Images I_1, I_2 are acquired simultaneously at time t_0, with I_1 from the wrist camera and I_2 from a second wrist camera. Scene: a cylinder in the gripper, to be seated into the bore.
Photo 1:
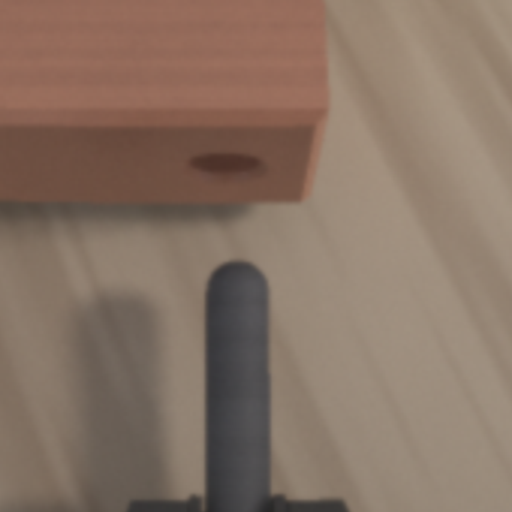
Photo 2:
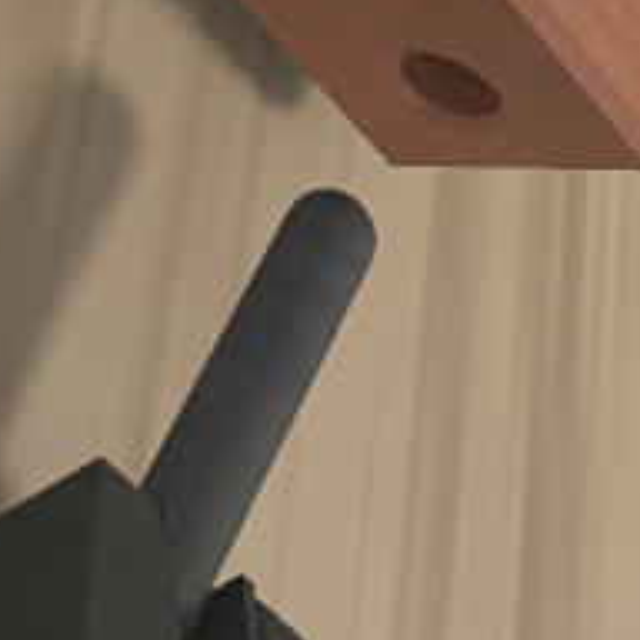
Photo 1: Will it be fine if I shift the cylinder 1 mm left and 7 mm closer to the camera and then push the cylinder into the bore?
No. Swing the cylinder's back end 3 degrees closer to the camera, pivoting on its tip. Then make that move, and slide it straight in.
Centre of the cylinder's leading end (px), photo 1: (237, 261)
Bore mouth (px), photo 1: (224, 168)
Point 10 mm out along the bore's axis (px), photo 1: (224, 255)
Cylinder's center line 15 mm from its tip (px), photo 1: (237, 391)
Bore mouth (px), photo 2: (445, 92)
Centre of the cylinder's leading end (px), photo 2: (348, 198)
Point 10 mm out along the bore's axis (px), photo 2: (397, 202)
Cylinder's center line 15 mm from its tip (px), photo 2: (258, 374)
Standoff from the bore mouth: 9 mm
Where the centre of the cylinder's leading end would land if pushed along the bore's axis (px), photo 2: (391, 105)
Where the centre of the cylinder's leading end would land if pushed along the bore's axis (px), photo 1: (237, 187)
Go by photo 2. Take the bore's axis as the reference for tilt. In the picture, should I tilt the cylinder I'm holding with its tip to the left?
Yes
